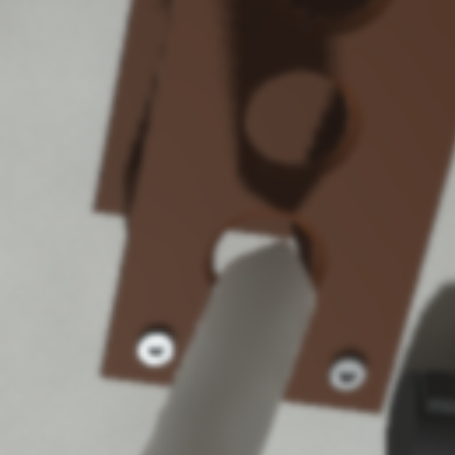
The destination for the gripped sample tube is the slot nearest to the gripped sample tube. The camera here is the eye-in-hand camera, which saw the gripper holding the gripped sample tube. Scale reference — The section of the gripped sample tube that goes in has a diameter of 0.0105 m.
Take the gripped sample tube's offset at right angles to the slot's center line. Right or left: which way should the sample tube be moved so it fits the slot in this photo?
left
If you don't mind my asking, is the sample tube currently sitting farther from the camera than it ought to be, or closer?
closer
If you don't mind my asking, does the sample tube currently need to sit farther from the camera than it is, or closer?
farther
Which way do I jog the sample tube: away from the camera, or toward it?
away
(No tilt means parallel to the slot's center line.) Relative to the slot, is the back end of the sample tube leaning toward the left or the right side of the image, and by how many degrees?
Toward the left side, 17 degrees
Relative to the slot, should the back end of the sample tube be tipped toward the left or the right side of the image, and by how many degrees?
Toward the right side, 17 degrees
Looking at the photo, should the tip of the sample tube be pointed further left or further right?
It should be pointed further left.
